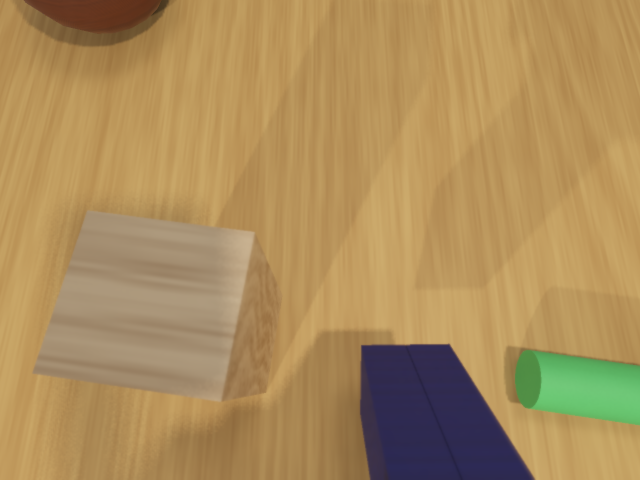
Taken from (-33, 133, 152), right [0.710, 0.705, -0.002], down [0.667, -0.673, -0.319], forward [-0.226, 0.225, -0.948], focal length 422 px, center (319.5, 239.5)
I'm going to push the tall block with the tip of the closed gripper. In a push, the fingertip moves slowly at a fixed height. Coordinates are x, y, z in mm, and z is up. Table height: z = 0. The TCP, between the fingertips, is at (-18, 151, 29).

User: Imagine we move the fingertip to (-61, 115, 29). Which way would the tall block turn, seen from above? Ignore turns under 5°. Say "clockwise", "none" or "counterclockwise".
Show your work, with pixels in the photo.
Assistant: The push goes from (402, 376) to (206, 357).
In the photo, it goes mostly left.
The center of mass is at (196, 322). Projected to the push's height, it's at (201, 324).
The push's line passes below the center of mass.
Pushing left, below the center of mass, turns it clockwise.
Answer: clockwise
